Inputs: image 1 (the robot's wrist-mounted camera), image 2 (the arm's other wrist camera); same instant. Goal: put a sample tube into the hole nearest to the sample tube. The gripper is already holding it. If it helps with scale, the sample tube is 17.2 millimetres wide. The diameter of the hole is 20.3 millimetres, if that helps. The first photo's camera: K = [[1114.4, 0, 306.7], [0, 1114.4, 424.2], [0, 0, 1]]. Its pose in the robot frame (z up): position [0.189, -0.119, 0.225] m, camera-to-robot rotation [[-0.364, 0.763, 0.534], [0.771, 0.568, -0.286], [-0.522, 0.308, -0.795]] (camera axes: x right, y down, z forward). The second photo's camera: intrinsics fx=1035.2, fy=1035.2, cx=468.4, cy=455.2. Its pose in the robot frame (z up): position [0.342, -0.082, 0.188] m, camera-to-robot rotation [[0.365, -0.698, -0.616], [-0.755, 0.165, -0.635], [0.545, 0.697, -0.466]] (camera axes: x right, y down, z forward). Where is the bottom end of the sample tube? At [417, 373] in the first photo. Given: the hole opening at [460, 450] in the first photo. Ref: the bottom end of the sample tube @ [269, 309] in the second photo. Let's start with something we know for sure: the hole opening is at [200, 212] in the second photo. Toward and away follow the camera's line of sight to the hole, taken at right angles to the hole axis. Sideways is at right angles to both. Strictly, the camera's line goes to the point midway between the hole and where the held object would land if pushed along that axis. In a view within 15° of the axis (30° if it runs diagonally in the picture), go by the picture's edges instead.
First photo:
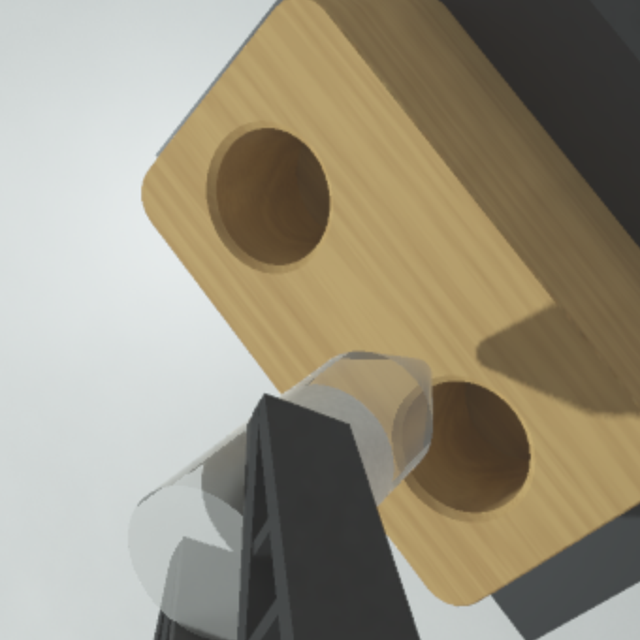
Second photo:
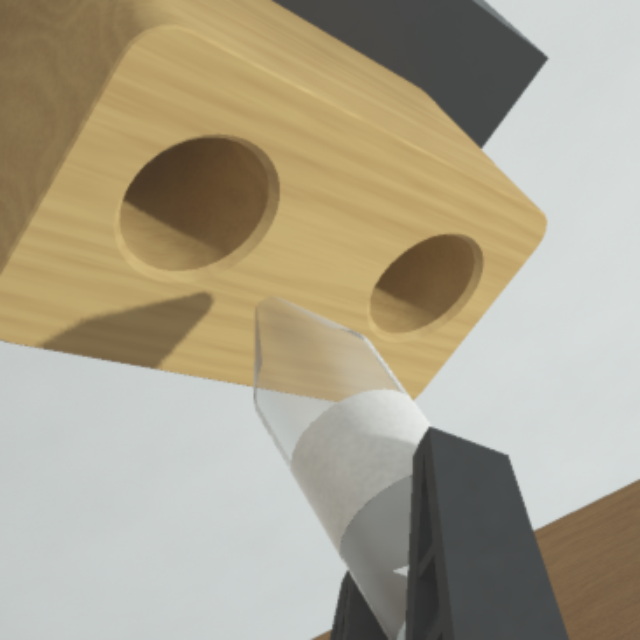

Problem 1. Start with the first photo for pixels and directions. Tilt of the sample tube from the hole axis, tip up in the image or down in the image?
Up
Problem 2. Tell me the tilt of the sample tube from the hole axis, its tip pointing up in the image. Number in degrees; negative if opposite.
+5
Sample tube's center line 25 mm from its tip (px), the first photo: [334, 445]
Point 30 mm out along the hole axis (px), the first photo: [360, 529]
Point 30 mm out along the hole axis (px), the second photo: [311, 366]
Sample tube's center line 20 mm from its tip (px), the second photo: [331, 405]
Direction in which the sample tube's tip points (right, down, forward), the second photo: [-0.50, -0.68, 0.54]
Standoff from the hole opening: 7.7 mm
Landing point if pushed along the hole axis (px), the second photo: [244, 274]
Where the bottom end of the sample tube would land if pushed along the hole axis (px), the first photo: [441, 358]
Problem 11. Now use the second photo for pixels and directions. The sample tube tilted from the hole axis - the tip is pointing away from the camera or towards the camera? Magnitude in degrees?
Away, 5 degrees
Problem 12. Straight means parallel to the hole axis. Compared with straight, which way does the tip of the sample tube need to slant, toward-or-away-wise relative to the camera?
Toward the camera
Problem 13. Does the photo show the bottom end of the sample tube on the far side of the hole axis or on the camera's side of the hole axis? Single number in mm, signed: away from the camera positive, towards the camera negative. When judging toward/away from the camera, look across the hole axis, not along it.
+13.8
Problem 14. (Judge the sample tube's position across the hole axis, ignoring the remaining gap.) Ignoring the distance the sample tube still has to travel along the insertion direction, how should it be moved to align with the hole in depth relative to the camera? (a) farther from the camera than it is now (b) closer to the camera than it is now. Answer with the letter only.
b
